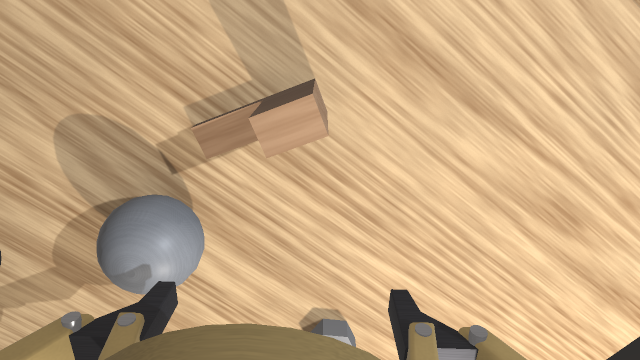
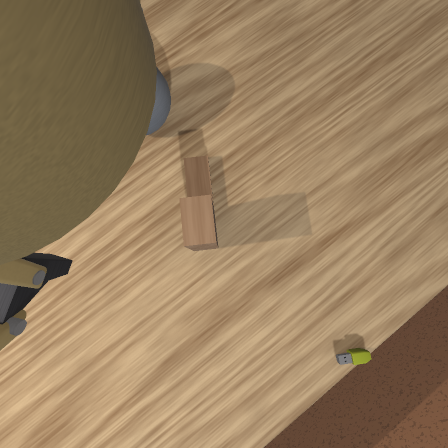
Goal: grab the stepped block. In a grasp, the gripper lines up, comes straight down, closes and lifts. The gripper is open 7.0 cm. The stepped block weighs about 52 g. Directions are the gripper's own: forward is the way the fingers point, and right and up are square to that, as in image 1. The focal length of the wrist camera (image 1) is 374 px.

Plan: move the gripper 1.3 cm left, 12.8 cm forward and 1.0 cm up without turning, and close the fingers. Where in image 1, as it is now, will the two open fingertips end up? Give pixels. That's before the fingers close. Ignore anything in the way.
[227, 147] and [337, 151]

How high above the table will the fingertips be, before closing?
4.9 cm

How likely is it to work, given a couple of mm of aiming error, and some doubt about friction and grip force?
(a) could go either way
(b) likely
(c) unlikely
c
